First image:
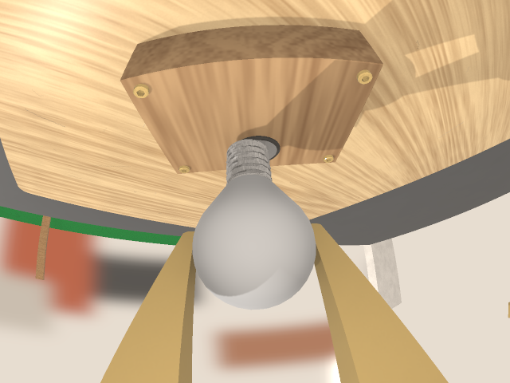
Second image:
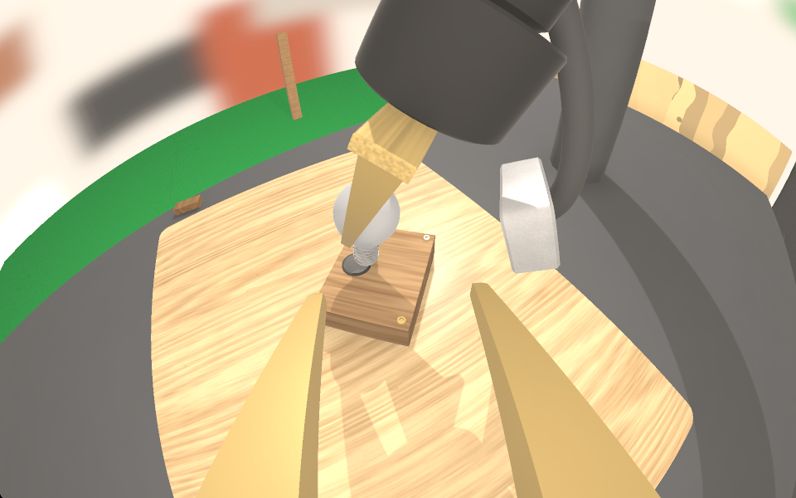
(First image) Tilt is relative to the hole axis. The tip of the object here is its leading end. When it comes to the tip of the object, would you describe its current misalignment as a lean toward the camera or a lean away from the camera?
Away

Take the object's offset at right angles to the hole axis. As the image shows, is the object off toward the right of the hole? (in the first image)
No

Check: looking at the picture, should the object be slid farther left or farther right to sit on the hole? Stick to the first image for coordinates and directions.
Farther right

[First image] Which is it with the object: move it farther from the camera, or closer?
Move it farther from the camera, 6.0 mm.

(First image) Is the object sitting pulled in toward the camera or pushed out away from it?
Pulled in toward the camera, 6.0 mm.
